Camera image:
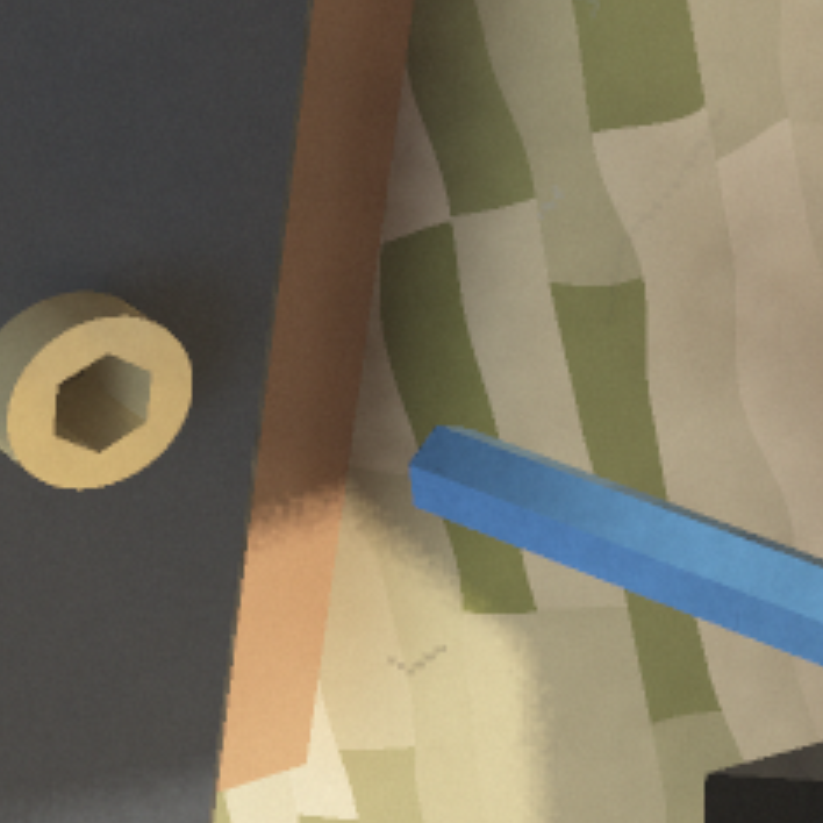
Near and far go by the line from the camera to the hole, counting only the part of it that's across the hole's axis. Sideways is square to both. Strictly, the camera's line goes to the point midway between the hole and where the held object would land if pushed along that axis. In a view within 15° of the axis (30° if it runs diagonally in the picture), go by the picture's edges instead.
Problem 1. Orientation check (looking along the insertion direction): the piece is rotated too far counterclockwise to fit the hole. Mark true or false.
True

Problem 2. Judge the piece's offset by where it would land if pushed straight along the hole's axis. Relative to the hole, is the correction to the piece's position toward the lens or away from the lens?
Toward the lens

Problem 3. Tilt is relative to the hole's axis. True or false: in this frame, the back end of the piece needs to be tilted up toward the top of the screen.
False

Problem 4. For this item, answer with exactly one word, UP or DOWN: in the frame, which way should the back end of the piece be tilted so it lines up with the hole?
DOWN

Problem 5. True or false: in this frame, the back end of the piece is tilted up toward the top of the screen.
True

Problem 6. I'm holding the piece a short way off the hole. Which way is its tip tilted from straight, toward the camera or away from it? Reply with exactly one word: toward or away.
toward

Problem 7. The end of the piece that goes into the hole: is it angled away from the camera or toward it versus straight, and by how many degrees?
Toward the camera, 3°

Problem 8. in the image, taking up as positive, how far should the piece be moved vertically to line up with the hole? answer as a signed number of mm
-7.5 mm
